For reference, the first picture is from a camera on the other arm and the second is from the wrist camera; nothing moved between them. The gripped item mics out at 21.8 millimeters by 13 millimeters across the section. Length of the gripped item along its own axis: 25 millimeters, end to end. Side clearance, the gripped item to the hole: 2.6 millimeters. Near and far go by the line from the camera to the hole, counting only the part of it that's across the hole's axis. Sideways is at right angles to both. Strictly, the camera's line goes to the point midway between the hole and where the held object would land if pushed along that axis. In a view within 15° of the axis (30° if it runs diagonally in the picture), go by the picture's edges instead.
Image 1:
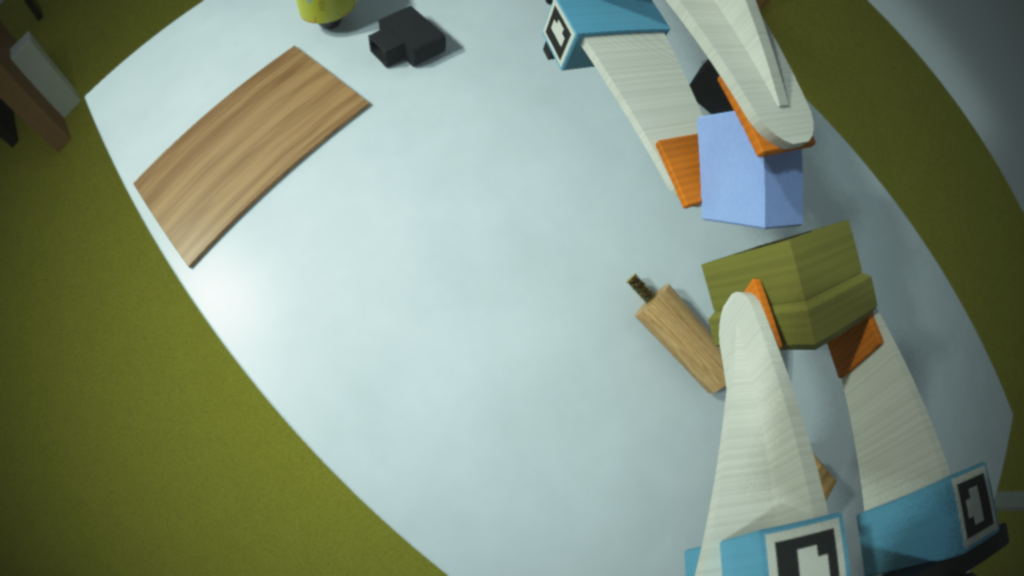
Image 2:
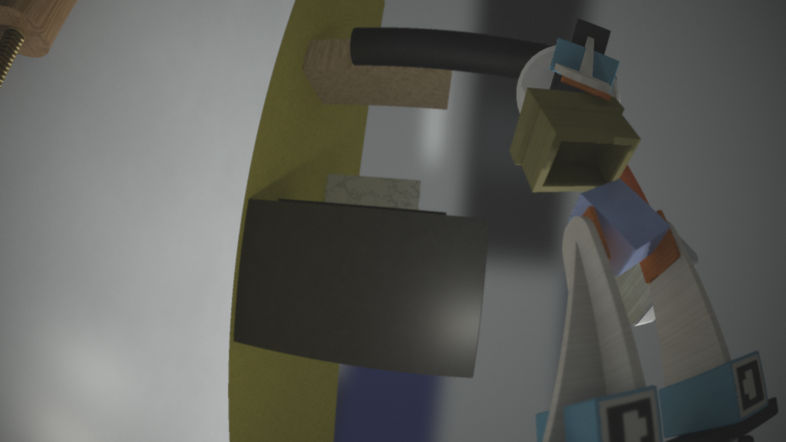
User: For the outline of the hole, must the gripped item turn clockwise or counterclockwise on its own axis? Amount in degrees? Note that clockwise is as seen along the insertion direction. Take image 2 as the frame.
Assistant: 0 degrees
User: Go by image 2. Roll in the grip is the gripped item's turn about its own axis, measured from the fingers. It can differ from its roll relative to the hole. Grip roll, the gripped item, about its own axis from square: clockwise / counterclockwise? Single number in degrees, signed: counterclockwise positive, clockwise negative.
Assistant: 2
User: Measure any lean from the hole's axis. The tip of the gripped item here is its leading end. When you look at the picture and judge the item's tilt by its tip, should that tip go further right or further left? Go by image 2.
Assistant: The tip should go further right.
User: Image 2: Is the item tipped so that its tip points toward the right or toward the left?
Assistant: Its tip points toward the left.
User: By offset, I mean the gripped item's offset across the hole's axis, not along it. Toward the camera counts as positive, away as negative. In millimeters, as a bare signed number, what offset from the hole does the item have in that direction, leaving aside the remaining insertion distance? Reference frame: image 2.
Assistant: -10
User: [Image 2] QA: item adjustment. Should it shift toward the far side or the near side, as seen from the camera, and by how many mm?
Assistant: Near side, 10 mm
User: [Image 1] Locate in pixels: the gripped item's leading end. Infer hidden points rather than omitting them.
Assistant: (750, 222)
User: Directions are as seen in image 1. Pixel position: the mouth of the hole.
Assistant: (773, 242)
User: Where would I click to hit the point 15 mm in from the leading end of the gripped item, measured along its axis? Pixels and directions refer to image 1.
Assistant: (749, 157)
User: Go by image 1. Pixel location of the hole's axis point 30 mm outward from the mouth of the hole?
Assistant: (734, 131)
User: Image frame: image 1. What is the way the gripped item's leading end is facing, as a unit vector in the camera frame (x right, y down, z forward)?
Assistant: [0.08, 0.97, 0.24]
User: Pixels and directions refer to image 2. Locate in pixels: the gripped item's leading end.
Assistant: (594, 199)
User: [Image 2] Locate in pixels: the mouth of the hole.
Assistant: (588, 165)
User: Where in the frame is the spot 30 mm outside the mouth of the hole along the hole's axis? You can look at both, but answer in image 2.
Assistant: (627, 243)
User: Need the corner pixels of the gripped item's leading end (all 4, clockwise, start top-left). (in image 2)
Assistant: (580, 193), (617, 179), (605, 204), (568, 221)
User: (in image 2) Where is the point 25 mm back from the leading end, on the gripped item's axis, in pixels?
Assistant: (644, 251)
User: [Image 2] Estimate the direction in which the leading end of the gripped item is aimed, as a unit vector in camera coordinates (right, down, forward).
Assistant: [-0.37, -0.65, 0.66]
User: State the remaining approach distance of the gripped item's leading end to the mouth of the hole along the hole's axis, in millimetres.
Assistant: 6 mm
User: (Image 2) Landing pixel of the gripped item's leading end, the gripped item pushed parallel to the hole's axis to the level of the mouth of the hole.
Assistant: (587, 186)
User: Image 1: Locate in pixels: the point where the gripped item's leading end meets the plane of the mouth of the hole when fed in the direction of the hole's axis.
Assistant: (758, 248)
